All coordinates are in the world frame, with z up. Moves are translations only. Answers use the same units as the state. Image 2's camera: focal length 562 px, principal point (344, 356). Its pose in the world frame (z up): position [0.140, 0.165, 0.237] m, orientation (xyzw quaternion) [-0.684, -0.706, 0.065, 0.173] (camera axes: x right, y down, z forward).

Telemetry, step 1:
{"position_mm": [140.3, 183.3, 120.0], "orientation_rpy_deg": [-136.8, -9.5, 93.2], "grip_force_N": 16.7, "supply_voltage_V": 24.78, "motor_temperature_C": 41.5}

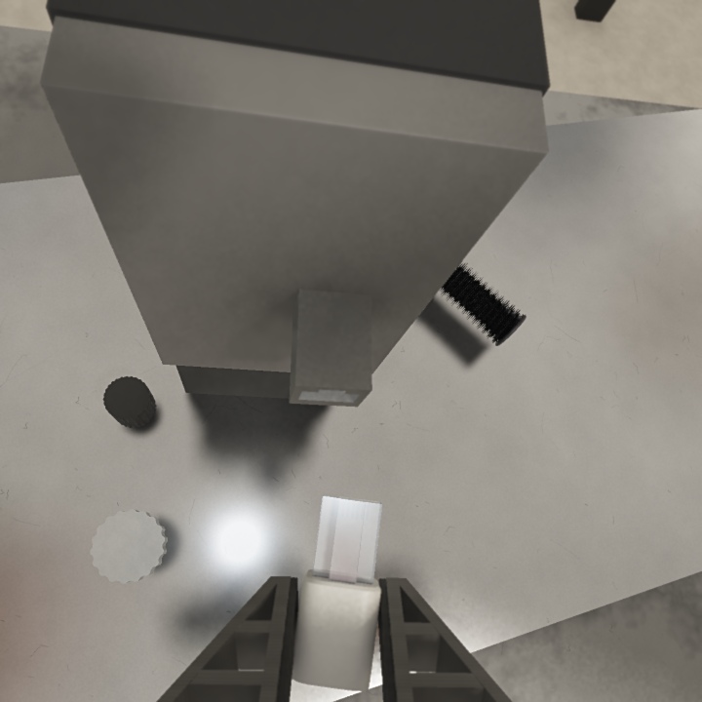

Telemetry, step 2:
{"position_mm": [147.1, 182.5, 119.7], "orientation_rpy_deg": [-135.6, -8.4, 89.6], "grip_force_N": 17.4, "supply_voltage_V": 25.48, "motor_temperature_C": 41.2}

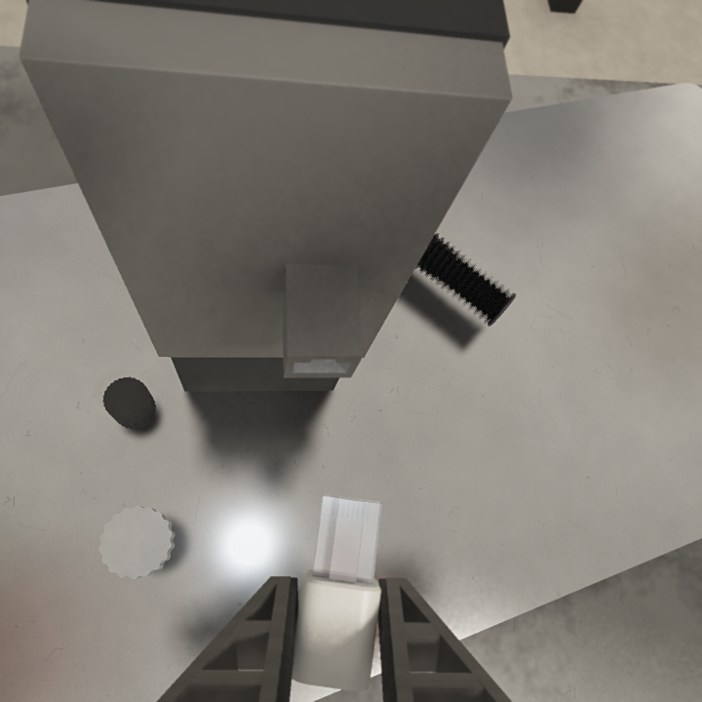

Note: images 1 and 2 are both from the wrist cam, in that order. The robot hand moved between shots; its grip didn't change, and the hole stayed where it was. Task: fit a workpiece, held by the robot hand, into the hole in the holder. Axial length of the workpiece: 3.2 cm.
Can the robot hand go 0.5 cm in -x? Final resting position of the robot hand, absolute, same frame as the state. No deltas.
[142.1, 182.5, 119.7]
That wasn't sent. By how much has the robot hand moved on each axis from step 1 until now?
[6.8, -0.8, -0.3]
